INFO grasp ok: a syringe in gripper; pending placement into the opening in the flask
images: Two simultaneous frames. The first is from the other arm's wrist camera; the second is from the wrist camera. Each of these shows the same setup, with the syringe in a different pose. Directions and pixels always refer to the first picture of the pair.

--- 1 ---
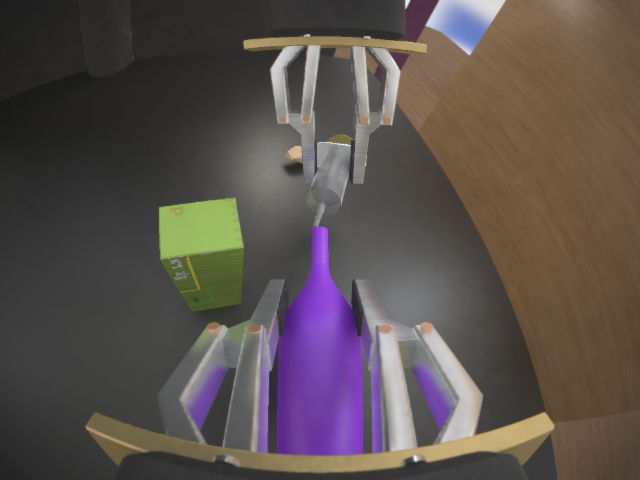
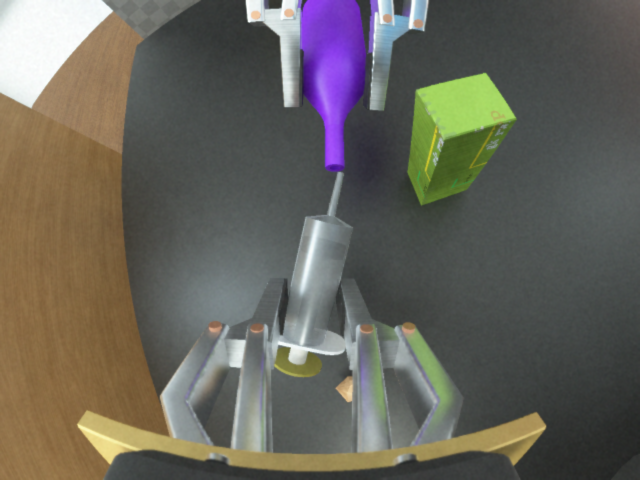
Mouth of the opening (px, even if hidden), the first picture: [320, 230]

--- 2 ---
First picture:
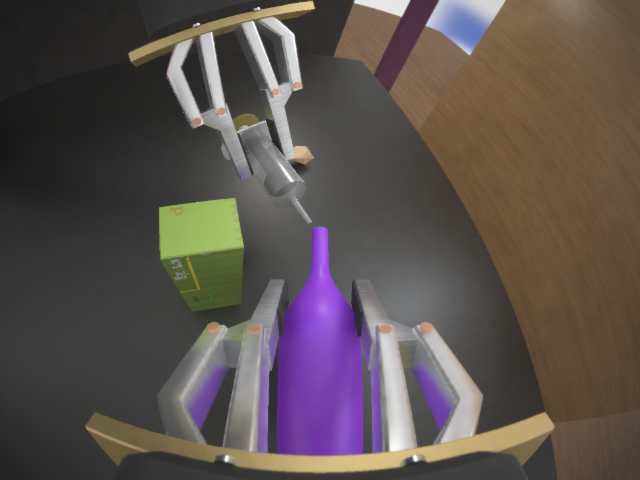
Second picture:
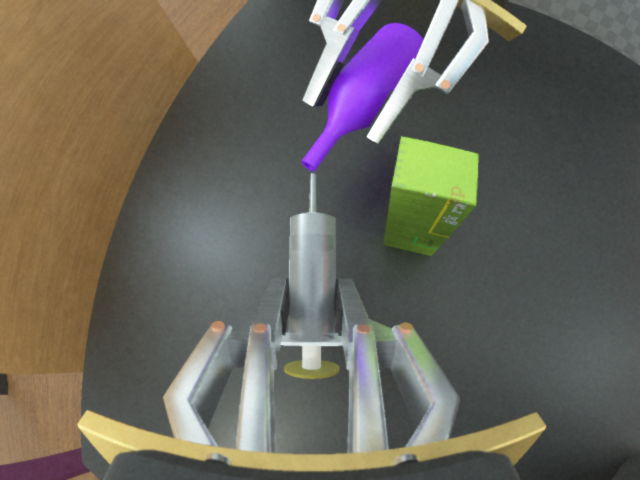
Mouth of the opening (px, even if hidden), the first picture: [320, 230]

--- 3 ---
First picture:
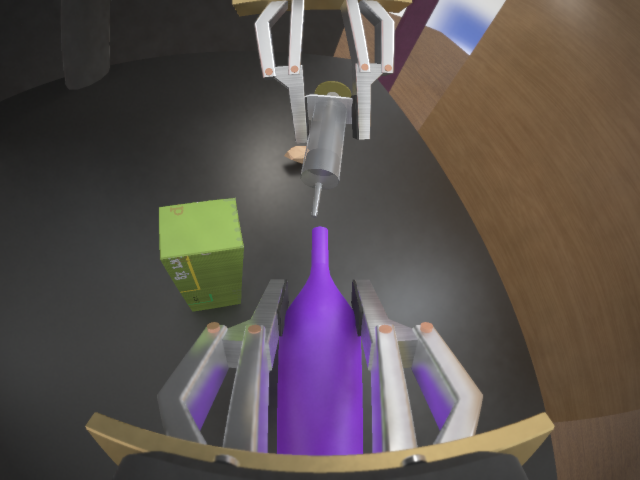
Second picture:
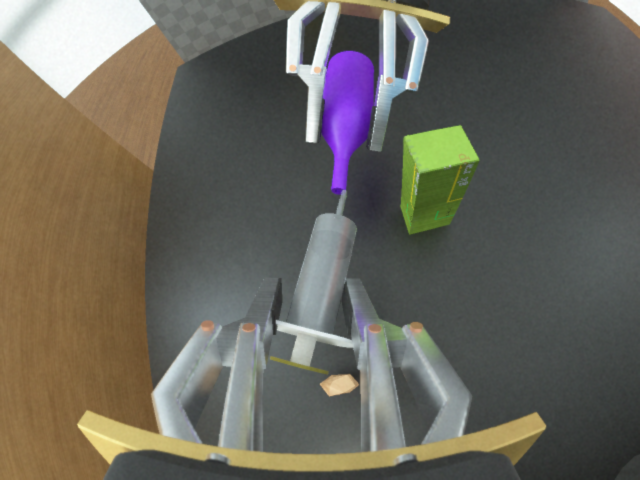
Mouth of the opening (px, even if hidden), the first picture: [320, 230]

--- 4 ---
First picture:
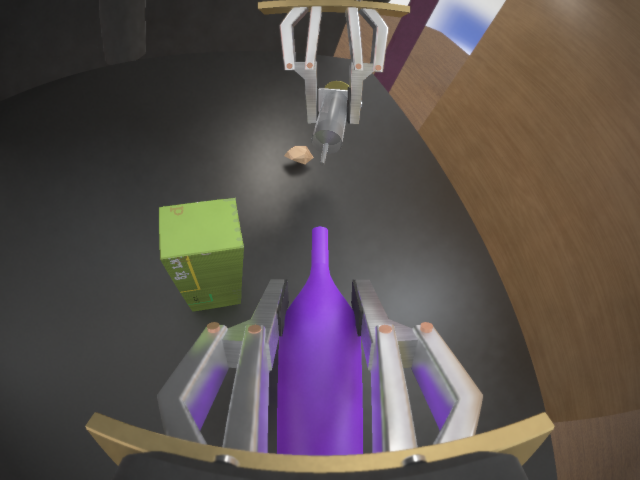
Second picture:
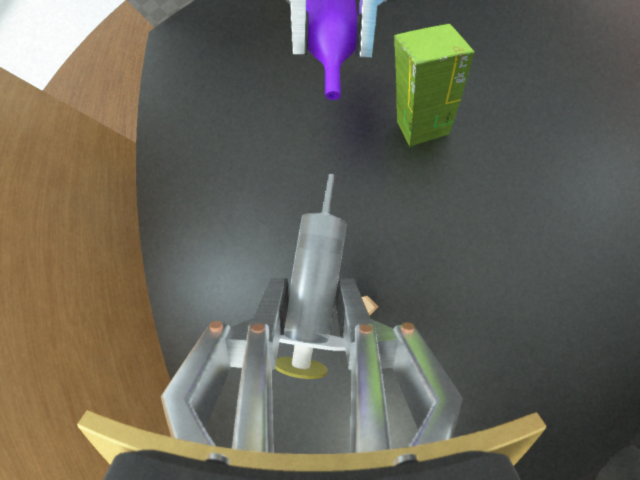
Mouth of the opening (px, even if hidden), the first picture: [320, 230]

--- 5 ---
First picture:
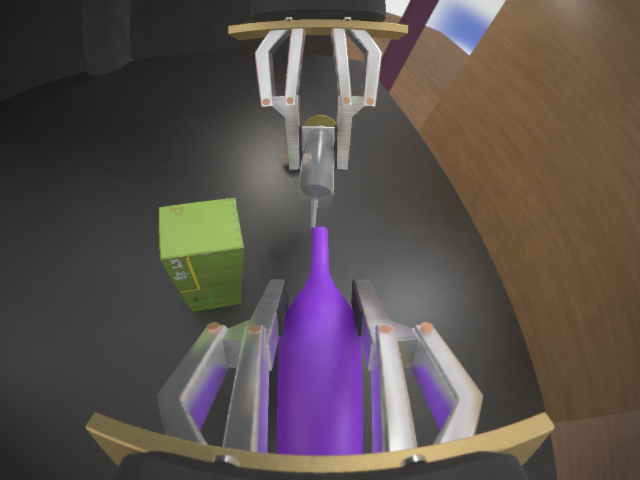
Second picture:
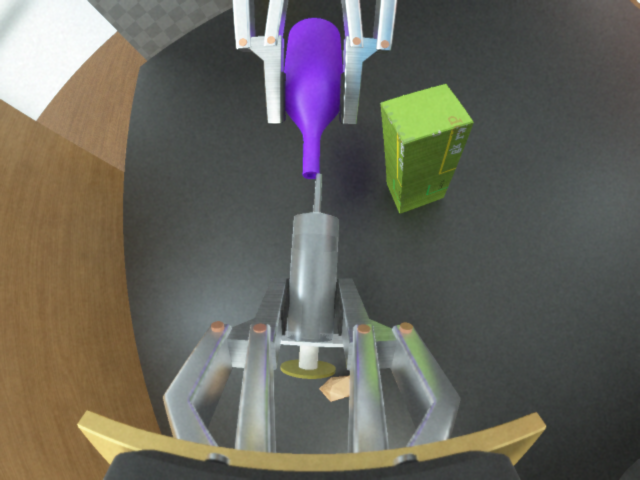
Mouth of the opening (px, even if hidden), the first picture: [320, 230]

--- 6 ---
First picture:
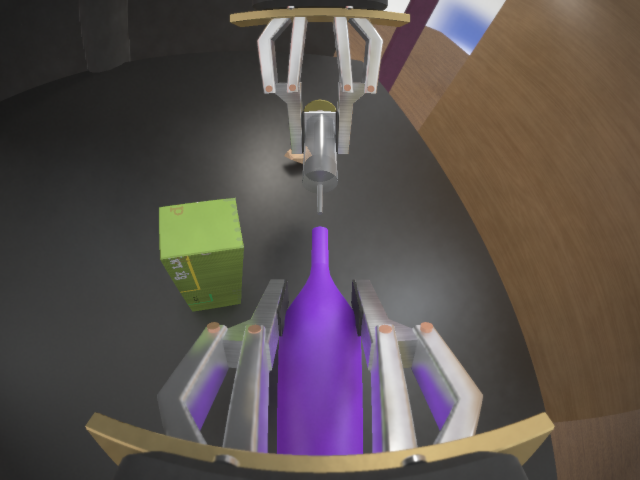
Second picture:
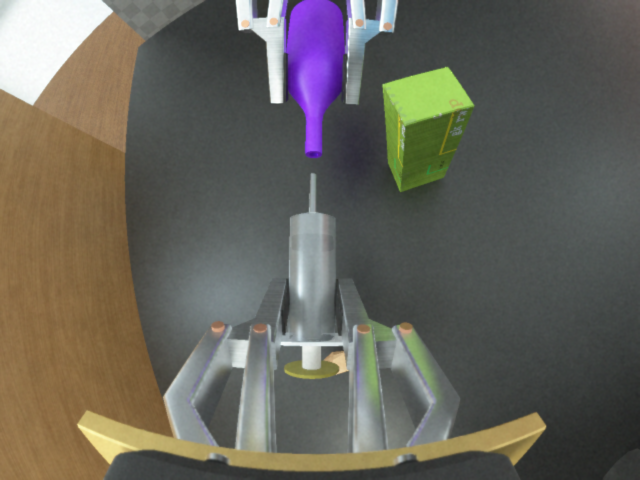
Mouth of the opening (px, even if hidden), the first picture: [320, 230]
